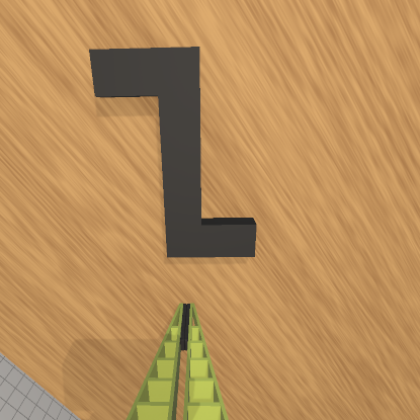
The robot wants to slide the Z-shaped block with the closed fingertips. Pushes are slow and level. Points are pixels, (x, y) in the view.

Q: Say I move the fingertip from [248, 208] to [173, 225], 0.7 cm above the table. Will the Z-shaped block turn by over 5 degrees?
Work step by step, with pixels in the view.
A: In the view, it goes mostly left.
The center of mass is at [182, 163].
The push's line passes below the center of mass.
Pushing left, below the center of mass, turns it clockwise.
Answer: Yes.
